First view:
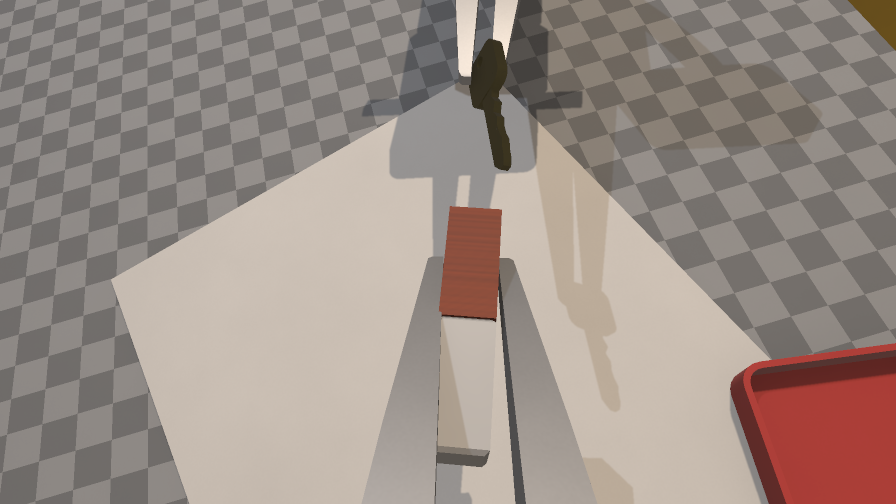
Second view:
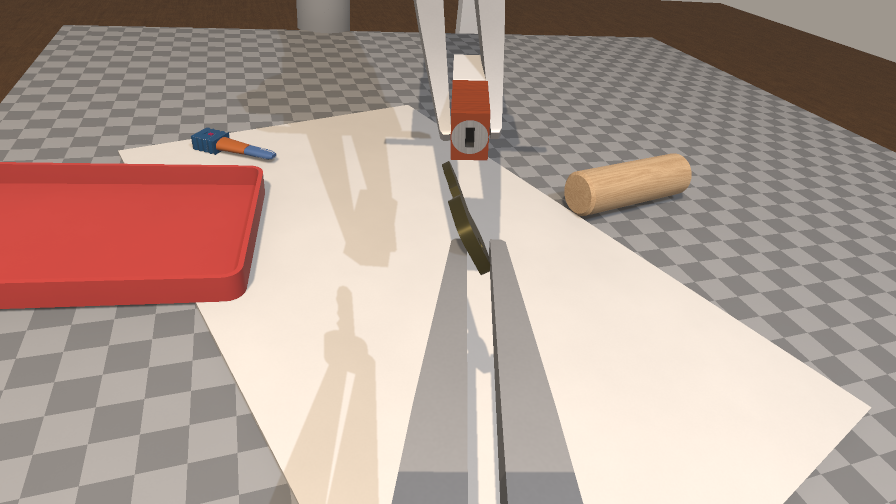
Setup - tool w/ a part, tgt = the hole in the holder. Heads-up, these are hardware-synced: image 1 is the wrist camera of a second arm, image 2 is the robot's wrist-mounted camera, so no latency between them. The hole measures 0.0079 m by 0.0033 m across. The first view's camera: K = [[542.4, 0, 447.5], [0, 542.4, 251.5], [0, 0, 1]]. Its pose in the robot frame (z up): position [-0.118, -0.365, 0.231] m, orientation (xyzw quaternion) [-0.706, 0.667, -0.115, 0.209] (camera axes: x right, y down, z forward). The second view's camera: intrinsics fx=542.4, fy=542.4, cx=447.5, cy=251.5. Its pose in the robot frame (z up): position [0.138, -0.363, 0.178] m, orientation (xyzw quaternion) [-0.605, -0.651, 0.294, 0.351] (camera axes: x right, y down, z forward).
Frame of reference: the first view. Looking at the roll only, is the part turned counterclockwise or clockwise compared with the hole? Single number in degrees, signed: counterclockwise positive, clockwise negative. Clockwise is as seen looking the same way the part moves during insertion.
24
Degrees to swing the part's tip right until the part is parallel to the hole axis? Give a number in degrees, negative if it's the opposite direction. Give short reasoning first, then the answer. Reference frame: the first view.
Tip at (505, 168)
30 mm back along its center line: (490, 94)
If it were straight, that would be at (509, 94)
The difference has a component of 18.2 px left
At about 3.11 px/mm, that's 18.2 / 3.11 = 5.9 mm
Its rear end leans asin(5.9 / 30) = 11° that way, so its tip points right
Answer: -11
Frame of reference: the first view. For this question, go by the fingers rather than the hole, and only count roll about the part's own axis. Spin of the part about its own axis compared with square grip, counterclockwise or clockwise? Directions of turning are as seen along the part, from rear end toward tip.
counterclockwise
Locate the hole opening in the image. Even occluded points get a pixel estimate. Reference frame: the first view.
(475, 226)
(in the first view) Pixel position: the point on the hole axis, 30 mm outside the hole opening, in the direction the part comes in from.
(481, 143)
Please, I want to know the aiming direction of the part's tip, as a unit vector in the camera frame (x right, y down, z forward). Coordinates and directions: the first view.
[0.11, 0.87, -0.49]
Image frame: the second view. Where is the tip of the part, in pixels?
(446, 165)
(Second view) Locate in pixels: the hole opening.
(469, 137)
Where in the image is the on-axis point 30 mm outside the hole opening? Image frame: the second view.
(470, 180)
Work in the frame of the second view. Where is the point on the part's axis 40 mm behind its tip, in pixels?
(471, 237)
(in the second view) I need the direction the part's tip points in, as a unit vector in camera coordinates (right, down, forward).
[-0.17, -0.62, 0.77]
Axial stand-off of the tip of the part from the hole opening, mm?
20.7 mm
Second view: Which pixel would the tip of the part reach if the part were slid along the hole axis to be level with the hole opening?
(448, 136)
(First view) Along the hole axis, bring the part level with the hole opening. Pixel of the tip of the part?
(502, 227)
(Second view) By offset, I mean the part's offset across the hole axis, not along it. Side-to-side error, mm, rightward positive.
-7.7 mm
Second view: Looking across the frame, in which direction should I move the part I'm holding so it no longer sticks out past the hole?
To the right.
